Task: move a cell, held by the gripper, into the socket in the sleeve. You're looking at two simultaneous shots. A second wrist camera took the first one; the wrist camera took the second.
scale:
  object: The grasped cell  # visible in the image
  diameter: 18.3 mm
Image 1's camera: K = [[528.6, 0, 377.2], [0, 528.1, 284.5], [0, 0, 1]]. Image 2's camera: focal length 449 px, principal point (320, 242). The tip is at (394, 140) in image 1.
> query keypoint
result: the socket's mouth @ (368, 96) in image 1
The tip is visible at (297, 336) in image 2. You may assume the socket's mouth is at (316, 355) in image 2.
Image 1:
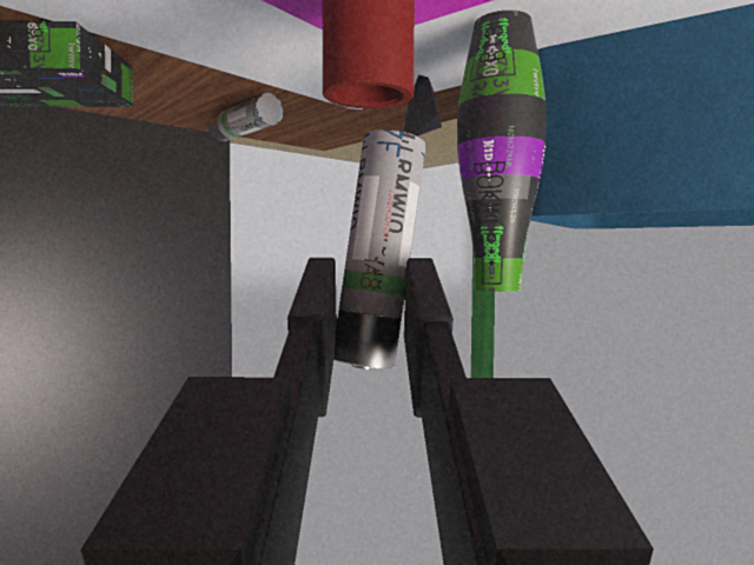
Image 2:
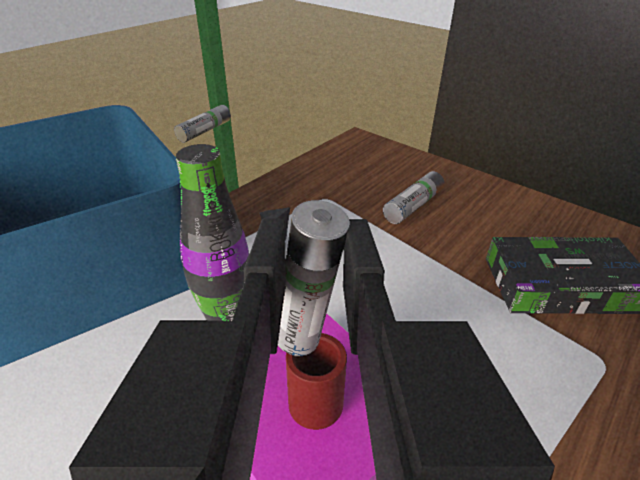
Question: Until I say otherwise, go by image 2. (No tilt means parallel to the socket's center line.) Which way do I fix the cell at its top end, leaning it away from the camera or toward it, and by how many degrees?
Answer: Away from the camera, 6°

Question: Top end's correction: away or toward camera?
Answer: away

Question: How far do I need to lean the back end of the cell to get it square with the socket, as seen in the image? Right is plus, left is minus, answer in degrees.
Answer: -8°

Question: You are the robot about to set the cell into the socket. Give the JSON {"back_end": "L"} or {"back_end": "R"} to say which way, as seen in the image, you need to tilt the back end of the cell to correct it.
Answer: {"back_end": "L"}
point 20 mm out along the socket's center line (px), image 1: (367, 166)
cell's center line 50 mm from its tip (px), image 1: (370, 311)
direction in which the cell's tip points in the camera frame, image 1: [0.14, -0.99, 0.05]
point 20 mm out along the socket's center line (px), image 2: (316, 324)
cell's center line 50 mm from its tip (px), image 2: (314, 251)
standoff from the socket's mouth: 12.4 mm
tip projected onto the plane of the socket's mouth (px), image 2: (298, 355)
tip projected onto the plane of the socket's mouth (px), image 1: (395, 96)

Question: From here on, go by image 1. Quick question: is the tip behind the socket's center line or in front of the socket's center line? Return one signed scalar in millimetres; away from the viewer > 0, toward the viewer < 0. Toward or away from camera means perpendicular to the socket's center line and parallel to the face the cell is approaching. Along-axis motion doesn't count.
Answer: 0.4
